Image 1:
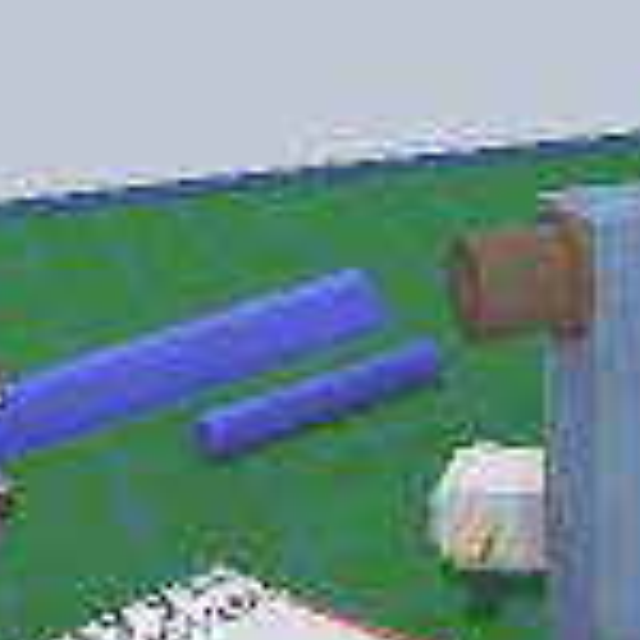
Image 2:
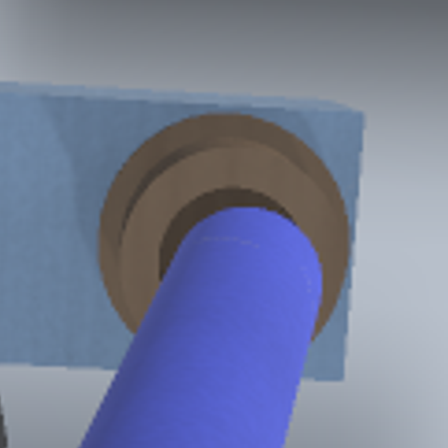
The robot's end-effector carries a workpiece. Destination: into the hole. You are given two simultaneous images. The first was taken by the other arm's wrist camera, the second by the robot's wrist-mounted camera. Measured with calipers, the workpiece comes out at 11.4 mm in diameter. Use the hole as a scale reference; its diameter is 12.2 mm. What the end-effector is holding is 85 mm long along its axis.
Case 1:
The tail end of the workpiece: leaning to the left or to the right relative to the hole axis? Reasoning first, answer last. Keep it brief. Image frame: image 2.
Tip at (246, 283)
30 mm back along its center line: (200, 405)
If it were straight, that would be at (271, 335)
The difference has a component of 69.1 px to the left
At about 15.98 px/mm, that's 69.1 / 15.98 = 4.3 mm
Its tail end leans asin(4.3 / 30) = 8° that way, so its tip points to the right
Final answer: left
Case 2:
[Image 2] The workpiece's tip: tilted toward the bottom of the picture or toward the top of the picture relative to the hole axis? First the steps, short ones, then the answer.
Tip at (246, 283)
30 mm back along its center line: (200, 405)
If it were straight, that would be at (271, 335)
The difference has a component of 71.4 px toward the bottom of the picture
At about 16.09 px/mm, that's 71.4 / 16.09 = 4.4 mm
Its tail end leans asin(4.4 / 30) = 8° that way, so its tip points toward the top of the picture
Final answer: up
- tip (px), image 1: (363, 301)
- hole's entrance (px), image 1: (463, 289)
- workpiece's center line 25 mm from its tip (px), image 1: (224, 347)
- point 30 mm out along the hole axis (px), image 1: (289, 312)
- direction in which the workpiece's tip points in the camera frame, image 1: [0.89, -0.29, 0.36]
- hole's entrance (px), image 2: (232, 263)
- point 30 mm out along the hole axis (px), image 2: (252, 307)
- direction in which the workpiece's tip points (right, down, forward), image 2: [0.14, -0.46, 0.88]
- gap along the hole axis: 17.4 mm
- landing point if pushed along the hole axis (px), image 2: (235, 260)
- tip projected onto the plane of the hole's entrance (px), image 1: (462, 287)
